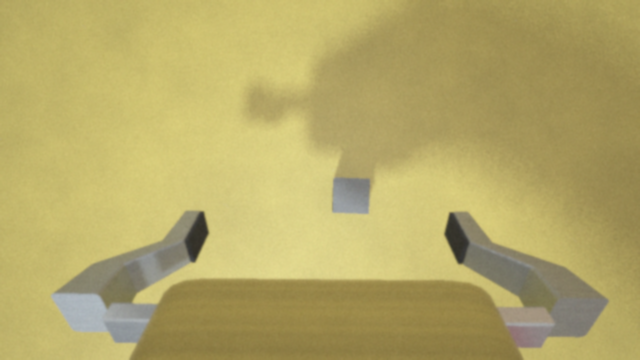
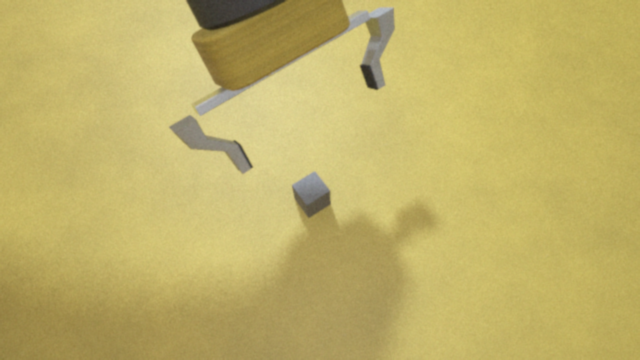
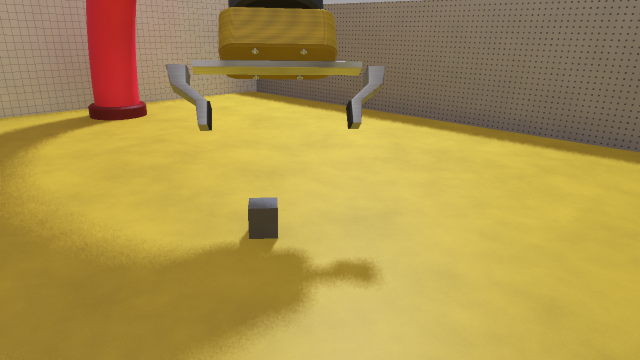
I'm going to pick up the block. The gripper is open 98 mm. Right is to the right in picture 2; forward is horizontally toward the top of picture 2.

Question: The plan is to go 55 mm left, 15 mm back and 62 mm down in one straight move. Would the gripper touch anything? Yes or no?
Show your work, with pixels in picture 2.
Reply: Path of the gripper's tip: [313, 125] to [245, 189]
Height above the table: 76 mm to 15 mm
Nothing is in the way.
Answer: No
